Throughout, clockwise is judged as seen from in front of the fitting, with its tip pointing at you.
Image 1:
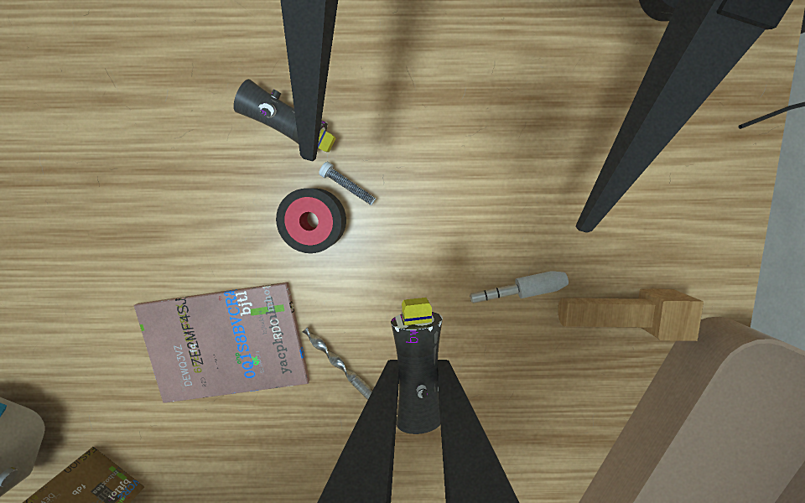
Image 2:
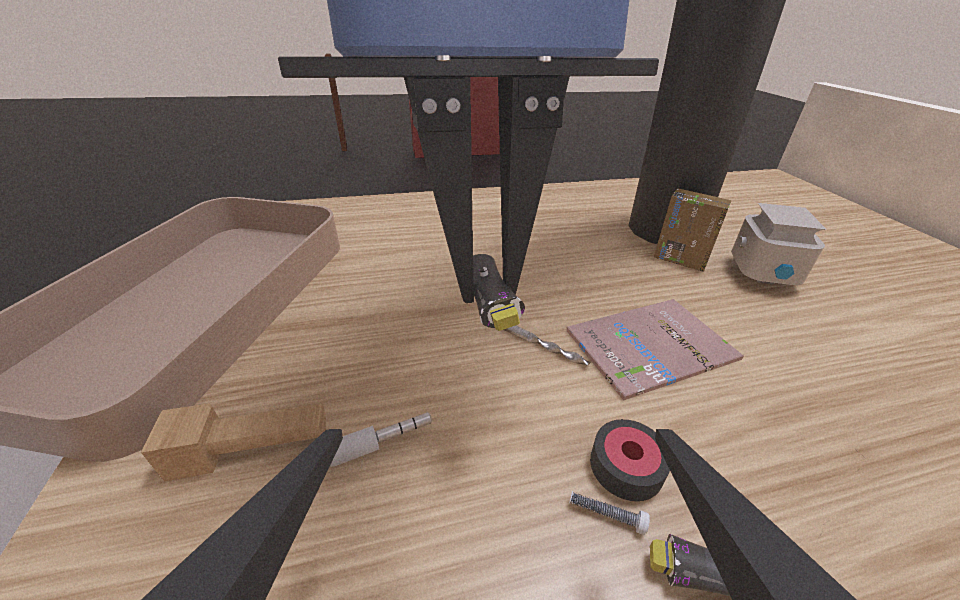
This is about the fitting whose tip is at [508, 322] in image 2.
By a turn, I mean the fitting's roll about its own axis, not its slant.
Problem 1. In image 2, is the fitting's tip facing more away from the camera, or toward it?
Toward

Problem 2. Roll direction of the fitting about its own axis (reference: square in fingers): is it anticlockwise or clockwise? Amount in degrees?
Anticlockwise, 11°
